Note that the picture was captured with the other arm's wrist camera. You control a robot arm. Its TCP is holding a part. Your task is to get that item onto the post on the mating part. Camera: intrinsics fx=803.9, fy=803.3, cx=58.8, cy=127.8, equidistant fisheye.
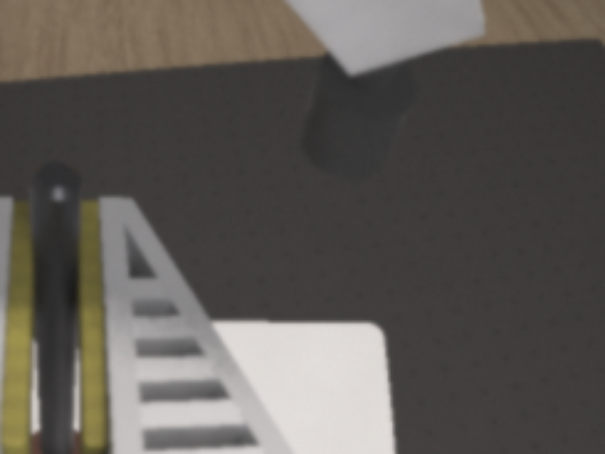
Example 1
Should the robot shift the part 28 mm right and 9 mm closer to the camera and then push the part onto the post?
Not yet. That move goes the wrong way. Swing the part's tail end 10.6 deg farther from the camera, pivoting on its leading end. Shift the part 28 mm left and 9 mm closer to the camera. Then push it straight on.
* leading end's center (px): (344, 142)
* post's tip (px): (55, 174)
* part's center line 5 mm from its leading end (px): (356, 110)
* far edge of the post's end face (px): (60, 162)
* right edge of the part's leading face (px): (389, 150)
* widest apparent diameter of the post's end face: 37 px
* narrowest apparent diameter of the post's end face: 26 px
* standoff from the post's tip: 3 mm
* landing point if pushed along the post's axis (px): (338, 161)
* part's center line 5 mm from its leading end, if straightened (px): (356, 104)
